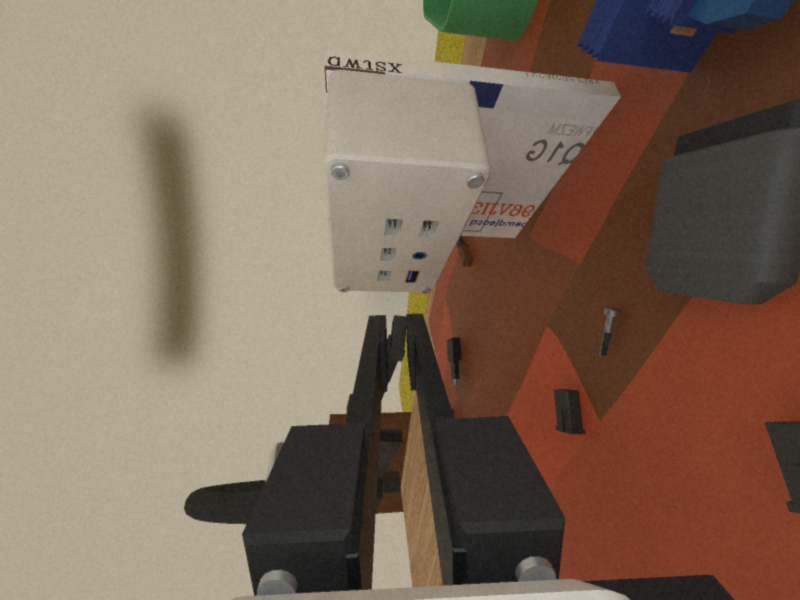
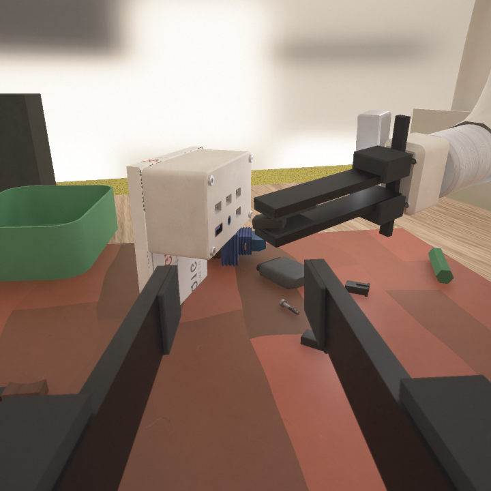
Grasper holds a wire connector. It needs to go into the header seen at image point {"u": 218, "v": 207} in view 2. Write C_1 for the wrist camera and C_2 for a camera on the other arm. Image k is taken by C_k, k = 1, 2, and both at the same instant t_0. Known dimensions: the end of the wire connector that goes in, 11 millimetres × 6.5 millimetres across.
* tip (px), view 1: x=399, y=319
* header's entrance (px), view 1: x=383, y=276
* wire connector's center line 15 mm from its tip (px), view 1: x=396, y=349
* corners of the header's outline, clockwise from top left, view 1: x=378, y=270, x=391, y=271, x=389, y=281, x=376, y=281
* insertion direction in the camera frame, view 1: [-0.04, -0.91, 0.41]
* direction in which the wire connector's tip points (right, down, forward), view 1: [0.08, -0.90, 0.44]
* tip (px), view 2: x=254, y=221
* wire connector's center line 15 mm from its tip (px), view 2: x=277, y=220
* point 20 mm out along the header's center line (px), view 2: x=248, y=210
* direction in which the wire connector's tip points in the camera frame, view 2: [-0.95, 0.02, 0.31]
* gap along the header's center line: 24.2 mm
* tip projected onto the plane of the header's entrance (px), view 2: x=218, y=218
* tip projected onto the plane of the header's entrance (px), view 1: x=397, y=276
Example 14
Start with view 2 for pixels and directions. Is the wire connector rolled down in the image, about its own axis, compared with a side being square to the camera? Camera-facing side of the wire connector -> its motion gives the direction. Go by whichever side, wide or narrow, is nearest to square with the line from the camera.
yes
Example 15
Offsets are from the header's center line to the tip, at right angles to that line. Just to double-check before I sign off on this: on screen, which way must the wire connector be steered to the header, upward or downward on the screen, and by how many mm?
Upward, 6.7 mm
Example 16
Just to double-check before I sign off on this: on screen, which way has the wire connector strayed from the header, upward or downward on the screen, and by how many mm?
Downward, 6.7 mm
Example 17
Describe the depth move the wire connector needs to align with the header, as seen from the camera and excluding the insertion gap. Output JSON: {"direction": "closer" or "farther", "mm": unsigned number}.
{"direction": "closer", "mm": 2.3}
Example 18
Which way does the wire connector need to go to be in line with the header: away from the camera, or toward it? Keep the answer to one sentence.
It needs to go toward the camera.
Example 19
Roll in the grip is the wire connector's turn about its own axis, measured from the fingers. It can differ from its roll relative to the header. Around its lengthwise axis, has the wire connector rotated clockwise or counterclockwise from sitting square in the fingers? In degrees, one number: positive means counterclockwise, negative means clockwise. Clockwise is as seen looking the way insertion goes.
-6
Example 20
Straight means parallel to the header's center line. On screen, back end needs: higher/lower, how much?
Lower, 7°
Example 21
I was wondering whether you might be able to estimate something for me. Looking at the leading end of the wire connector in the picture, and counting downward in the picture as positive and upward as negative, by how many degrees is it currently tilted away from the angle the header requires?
+7°
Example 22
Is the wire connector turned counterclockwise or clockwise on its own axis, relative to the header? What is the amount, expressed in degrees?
counterclockwise, 2°
